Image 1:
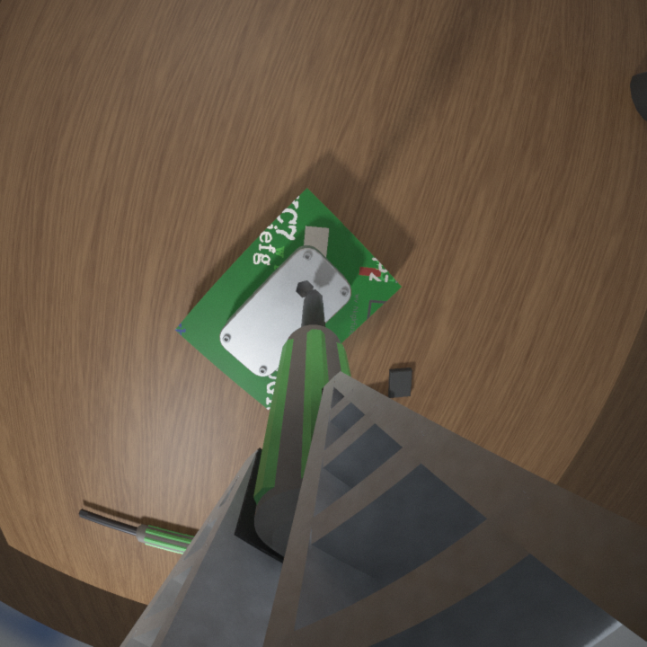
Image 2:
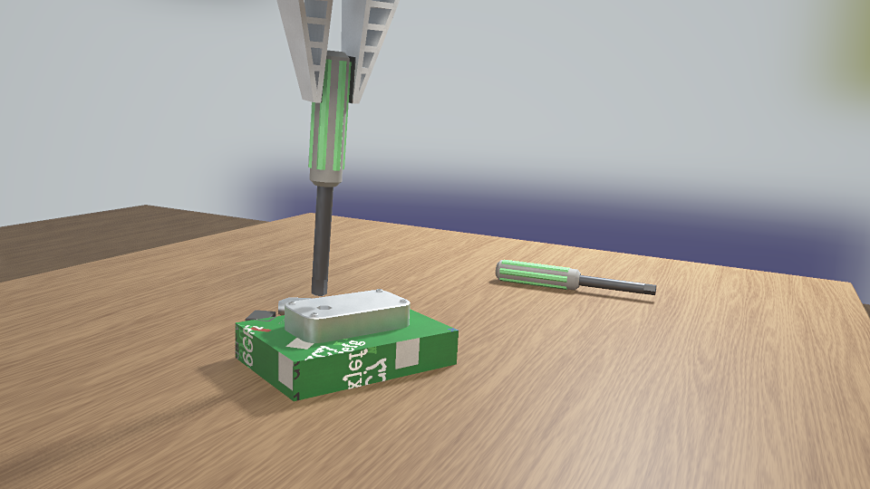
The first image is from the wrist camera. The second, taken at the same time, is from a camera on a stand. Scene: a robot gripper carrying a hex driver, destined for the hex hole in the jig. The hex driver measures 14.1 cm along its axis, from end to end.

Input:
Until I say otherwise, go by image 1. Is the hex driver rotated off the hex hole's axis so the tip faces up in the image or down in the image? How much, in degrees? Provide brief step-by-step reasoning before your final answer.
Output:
Tip at [313, 297]
50 mm back along its center line: [313, 332]
If it were straight, that would be at [317, 331]
The difference has a component of 1.1 px down in the image
At about 2.54 px/mm, that's 1.1 / 2.54 = 0.4 mm
Its back end leans asin(0.4 / 50) = 0° that way
So: 0 degrees

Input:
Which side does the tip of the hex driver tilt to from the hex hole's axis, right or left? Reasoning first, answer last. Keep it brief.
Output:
Tip at [313, 297]
50 mm back along its center line: [313, 332]
If it were straight, that would be at [317, 331]
The difference has a component of 4.3 px left
At about 2.7 px/mm, that's 4.3 / 2.7 = 1.6 mm
Its back end leans asin(1.6 / 50) = 2° that way, so its tip points right
So: right

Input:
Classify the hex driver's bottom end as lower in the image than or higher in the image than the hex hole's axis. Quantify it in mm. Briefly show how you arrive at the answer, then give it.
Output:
Tip at [313, 297], hex hole at [304, 289]
Gap along the axis ≈ 7.1 mm
Pushed straight in, it lands at [312, 294]
Its miss has a component of 5.5 px down in the image
Scale that way ≈ 1.87 px/mm
Offset = 5.5 / 1.87 = 2.9 mm
So: 2.9 mm lower

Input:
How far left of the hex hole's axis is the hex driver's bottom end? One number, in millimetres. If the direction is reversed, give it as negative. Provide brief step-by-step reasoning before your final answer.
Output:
Tip at [313, 297], hex hole at [304, 289]
Gap along the axis ≈ 7.1 mm
Pushed straight in, it lands at [312, 294]
Its miss has a component of 8.1 px right
Scale that way ≈ 1.92 px/mm
Offset = 8.1 / 1.92 = 4.2 mm
So: -4.2
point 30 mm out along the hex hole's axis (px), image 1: [305, 304]
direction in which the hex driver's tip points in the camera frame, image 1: [-0.03, -0.32, 0.95]
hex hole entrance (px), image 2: [324, 307]
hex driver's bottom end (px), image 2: [319, 294]
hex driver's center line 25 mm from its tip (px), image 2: [321, 253]
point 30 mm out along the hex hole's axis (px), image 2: [325, 258]
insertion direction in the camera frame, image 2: [-0.05, 0.98, 0.20]
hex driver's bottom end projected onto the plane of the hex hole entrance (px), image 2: [318, 305]
